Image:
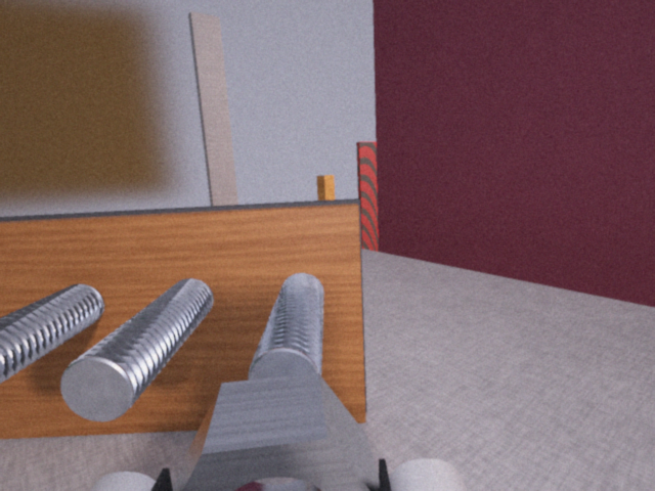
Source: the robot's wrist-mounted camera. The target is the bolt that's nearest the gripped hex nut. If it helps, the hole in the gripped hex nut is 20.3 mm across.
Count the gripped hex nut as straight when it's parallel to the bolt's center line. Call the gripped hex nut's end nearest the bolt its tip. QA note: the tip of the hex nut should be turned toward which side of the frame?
Right
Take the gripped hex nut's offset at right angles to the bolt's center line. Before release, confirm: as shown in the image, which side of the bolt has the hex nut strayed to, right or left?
Right
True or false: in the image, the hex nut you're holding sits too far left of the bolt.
False
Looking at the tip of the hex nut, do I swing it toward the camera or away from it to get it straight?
Away
